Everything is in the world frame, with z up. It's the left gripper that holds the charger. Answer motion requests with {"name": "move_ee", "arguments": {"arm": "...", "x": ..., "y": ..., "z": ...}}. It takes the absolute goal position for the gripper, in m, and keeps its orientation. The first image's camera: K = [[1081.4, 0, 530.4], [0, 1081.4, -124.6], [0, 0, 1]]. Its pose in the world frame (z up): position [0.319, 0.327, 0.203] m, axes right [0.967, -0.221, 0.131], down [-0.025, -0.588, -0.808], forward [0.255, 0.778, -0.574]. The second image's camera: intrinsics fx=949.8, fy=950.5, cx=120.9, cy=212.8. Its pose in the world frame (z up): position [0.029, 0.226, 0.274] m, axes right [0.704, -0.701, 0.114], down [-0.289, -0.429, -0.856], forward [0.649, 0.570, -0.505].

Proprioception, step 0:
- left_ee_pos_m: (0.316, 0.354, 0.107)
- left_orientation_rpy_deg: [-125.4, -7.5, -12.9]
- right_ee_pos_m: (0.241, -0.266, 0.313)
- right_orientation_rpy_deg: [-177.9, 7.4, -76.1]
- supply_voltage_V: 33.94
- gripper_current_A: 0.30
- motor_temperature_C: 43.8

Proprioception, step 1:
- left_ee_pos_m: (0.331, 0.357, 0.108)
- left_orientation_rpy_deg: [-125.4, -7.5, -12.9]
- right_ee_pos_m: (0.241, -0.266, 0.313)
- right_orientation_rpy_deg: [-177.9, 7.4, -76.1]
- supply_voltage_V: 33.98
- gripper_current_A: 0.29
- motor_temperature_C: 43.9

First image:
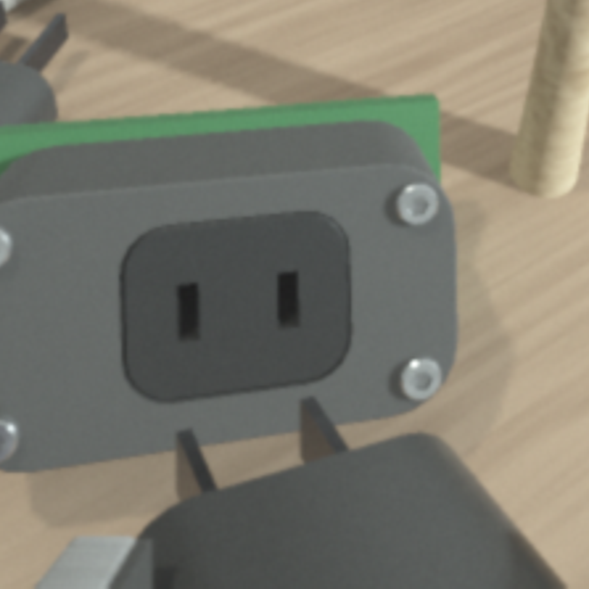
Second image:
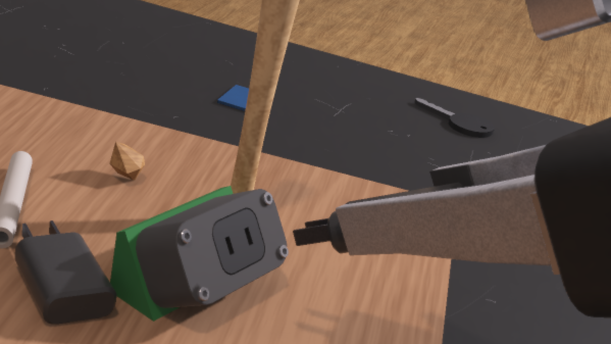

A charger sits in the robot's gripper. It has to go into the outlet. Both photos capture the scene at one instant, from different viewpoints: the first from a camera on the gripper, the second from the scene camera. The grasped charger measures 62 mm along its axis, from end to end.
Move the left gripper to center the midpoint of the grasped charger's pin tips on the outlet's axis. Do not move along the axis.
{"name": "move_ee", "arguments": {"arm": "left", "x": 0.330, "y": 0.357, "z": 0.109}}
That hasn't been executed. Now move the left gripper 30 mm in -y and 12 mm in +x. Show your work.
Now at (0.331, 0.357, 0.108)
Move by (0.012, -0.030, 0.000)
x: 0.331 + 0.012 = 0.343
y: 0.357 - 0.030 = 0.327
z: 0.108 + 0.000 = 0.108
Answer: {"name": "move_ee", "arguments": {"arm": "left", "x": 0.343, "y": 0.327, "z": 0.108}}
